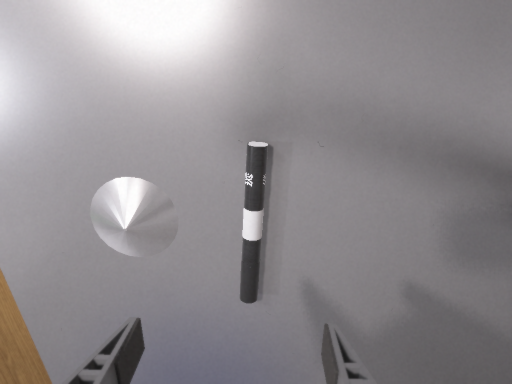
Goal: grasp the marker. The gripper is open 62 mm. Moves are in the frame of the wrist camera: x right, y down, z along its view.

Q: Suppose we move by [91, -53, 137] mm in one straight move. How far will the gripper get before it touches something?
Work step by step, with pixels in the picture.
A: Path of the gripper's tip: [232, 336] to [364, 187]
Height above the table: 161 mm to 12 mm
Nothing is in the way.
Answer: All the way
